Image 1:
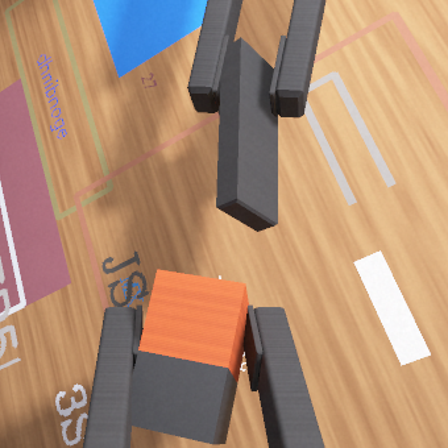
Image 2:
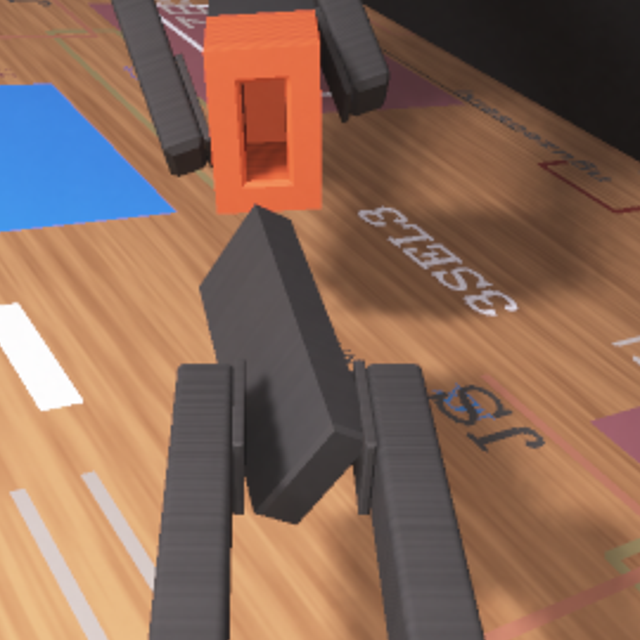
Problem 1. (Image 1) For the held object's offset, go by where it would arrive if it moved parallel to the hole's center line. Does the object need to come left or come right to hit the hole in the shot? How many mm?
Left, 6.9 mm
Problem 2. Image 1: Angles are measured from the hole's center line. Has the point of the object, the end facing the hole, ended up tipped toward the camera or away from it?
Toward the camera
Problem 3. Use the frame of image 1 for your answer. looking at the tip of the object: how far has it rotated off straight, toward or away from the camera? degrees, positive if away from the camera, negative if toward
-6°
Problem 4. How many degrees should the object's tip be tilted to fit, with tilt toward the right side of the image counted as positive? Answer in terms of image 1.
-9°
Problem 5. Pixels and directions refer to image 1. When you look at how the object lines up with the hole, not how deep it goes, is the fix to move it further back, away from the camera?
No
